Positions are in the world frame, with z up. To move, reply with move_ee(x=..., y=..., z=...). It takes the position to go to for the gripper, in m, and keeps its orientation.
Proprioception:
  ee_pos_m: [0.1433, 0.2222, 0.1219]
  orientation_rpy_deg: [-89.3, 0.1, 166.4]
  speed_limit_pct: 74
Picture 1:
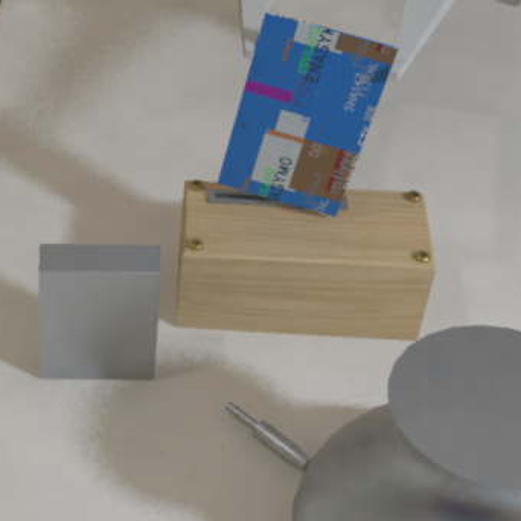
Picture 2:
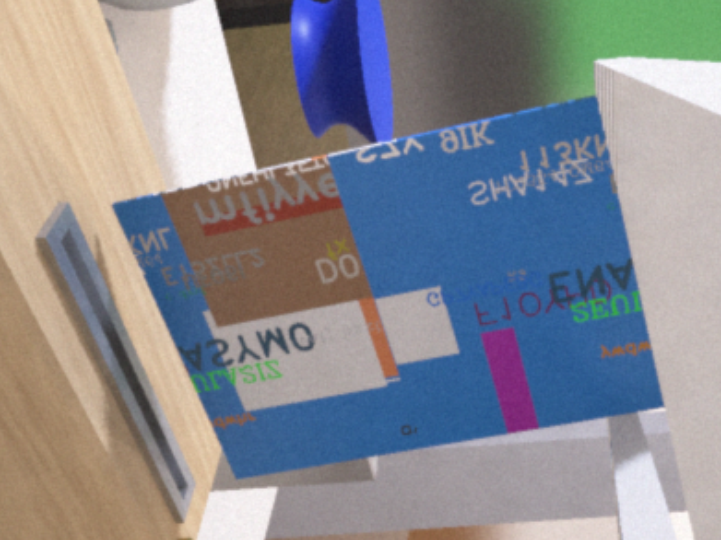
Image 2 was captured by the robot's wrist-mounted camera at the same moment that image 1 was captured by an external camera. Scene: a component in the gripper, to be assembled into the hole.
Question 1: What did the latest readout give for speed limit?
74%
